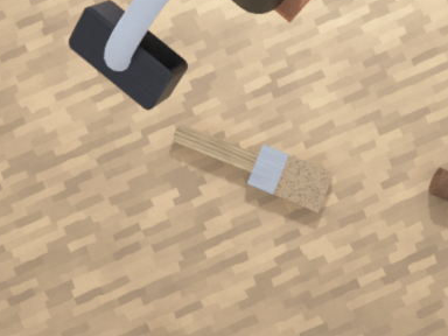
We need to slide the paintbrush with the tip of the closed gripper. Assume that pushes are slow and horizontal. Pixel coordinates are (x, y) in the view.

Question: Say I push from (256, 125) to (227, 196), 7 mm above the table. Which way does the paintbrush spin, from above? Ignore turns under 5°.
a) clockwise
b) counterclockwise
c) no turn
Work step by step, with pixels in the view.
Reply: In the view, it goes mostly down.
The center of mass is at (260, 166).
The push's line passes left of the center of mass.
Pushing down, left of the center of mass, turns it counterclockwise.
Answer: b
